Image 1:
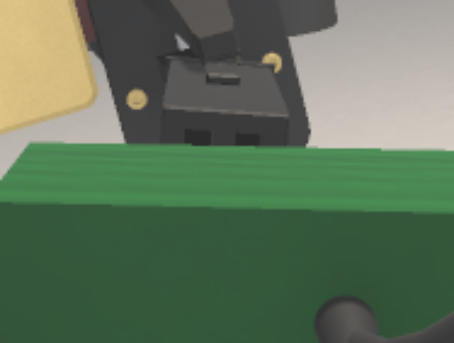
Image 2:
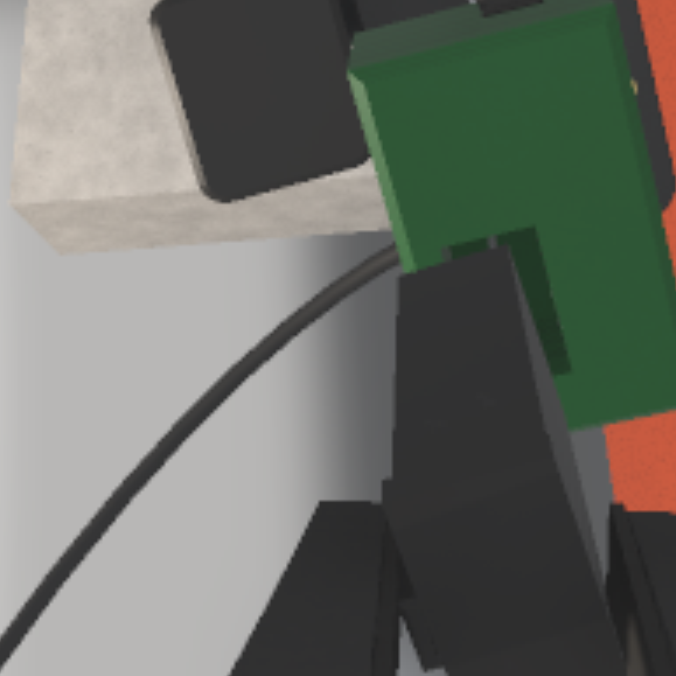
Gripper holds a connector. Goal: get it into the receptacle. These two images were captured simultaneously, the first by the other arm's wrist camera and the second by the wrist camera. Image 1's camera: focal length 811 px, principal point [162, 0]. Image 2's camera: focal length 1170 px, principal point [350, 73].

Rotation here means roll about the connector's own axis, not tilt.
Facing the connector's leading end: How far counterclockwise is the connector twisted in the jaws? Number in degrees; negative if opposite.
-18
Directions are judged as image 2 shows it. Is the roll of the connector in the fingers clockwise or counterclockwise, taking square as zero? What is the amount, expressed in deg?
18° counterclockwise
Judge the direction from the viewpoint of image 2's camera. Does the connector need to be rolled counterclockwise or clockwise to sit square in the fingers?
clockwise
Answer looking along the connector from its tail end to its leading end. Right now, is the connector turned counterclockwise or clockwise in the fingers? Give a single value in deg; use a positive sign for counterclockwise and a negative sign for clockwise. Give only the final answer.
18
